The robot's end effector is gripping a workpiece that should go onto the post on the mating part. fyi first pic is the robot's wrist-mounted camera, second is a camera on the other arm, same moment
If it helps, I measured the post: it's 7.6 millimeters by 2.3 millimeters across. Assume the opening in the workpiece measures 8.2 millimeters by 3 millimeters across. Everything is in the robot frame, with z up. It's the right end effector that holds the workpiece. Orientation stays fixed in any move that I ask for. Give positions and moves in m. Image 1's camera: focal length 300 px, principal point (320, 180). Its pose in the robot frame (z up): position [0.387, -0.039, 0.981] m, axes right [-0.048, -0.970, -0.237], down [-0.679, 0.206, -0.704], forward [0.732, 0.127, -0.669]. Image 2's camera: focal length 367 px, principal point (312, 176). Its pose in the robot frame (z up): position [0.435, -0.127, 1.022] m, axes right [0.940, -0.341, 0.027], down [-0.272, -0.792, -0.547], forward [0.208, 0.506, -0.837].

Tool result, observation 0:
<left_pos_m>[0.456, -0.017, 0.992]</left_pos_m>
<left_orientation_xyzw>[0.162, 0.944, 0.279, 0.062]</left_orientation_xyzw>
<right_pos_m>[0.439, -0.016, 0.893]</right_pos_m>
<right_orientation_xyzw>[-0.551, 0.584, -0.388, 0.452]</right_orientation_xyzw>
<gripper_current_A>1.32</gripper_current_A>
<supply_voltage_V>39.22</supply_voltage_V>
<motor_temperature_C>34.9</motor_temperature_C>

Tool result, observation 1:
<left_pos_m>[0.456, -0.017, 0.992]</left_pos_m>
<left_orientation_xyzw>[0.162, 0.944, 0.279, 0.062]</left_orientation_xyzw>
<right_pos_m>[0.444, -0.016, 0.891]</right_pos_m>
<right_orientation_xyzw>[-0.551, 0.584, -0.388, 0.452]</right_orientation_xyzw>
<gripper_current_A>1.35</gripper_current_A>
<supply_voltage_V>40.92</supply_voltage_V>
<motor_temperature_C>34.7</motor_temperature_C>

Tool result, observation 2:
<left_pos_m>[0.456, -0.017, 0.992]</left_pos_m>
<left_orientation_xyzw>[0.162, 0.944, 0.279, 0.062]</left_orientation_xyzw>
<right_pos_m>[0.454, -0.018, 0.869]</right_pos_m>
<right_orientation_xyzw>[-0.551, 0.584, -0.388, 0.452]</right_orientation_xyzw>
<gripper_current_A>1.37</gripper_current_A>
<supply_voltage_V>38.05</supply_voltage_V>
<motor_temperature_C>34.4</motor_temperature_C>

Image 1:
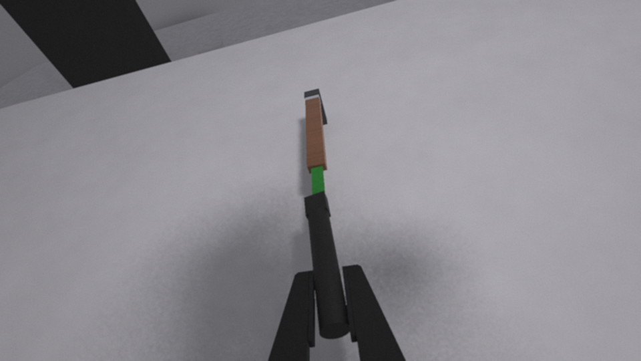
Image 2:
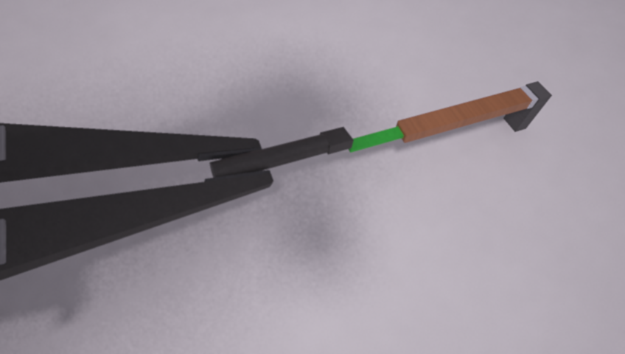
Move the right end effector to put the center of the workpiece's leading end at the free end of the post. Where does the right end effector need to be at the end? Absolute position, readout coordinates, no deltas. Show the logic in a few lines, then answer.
Now at [0.454, -0.018, 0.869]
Move by [0.001, 0.000, -0.009]
x: 0.454 + 0.001 = 0.455
y: -0.018 + 0.000 = -0.018
z: 0.869 - 0.009 = 0.860
So: [0.455, -0.018, 0.860]
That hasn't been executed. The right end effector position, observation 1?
[0.444, -0.016, 0.891]
